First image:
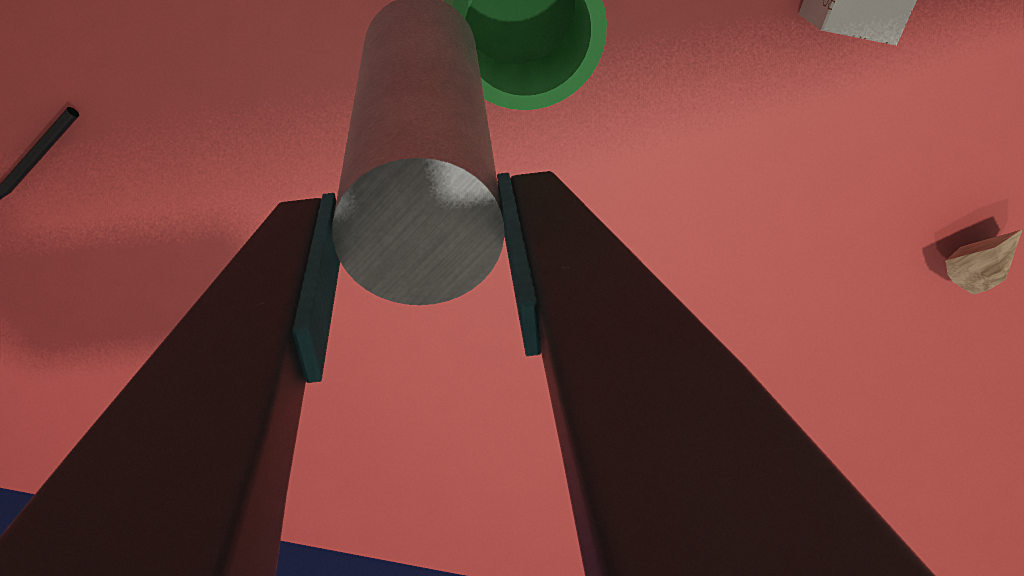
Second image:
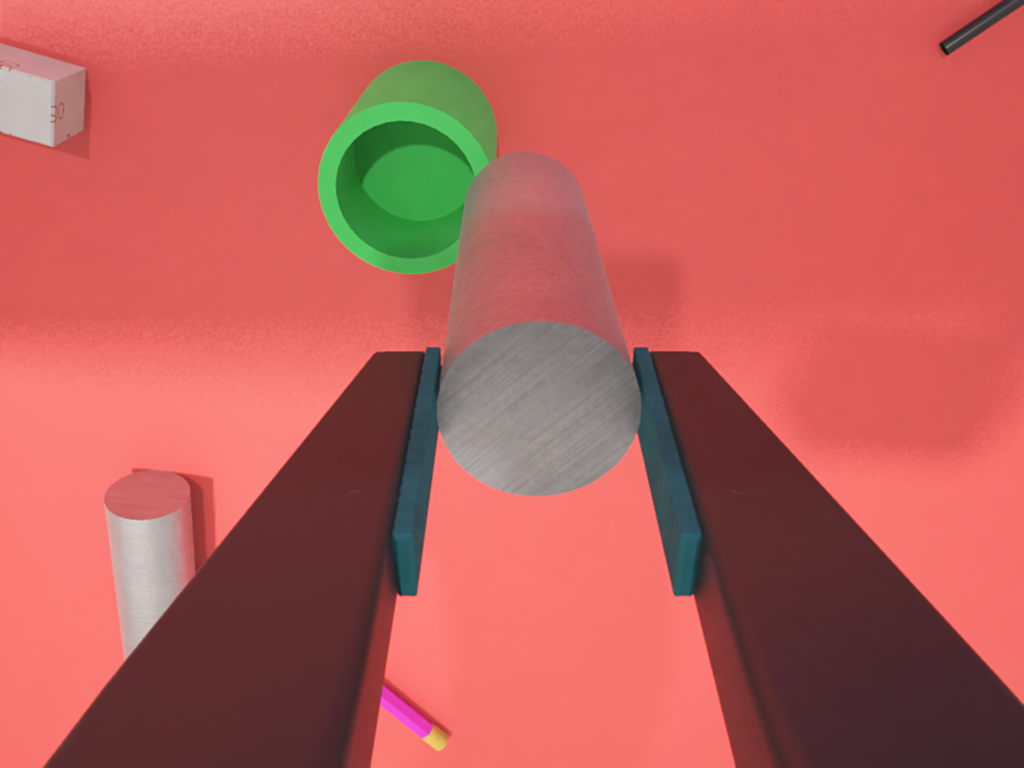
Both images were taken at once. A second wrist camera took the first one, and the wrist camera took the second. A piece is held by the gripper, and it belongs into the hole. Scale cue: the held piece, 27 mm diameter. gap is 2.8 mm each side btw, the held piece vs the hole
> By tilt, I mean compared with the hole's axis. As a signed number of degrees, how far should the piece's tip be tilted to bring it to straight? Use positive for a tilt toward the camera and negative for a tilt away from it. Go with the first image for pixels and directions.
-2°

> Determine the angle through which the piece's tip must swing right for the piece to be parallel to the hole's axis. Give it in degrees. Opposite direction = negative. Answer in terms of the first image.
0

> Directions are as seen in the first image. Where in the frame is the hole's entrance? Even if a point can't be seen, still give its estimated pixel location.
x=527, y=33

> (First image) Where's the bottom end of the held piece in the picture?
x=420, y=51

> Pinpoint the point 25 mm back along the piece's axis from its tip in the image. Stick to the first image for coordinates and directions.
x=420, y=90

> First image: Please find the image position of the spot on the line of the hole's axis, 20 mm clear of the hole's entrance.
x=536, y=58

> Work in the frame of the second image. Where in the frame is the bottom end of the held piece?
x=524, y=212

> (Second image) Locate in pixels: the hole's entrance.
x=406, y=192

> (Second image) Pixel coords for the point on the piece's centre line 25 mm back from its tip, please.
x=527, y=252

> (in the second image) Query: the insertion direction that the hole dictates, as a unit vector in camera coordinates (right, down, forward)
[0.00, -0.51, 0.86]

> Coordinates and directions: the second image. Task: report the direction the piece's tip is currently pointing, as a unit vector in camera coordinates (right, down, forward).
[-0.01, -0.49, 0.87]

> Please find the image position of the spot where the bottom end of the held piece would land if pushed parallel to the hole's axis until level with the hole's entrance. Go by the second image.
x=524, y=198

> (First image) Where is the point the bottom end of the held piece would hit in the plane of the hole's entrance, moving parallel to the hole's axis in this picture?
x=420, y=39

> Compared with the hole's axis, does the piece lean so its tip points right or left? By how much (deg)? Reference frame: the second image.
0°
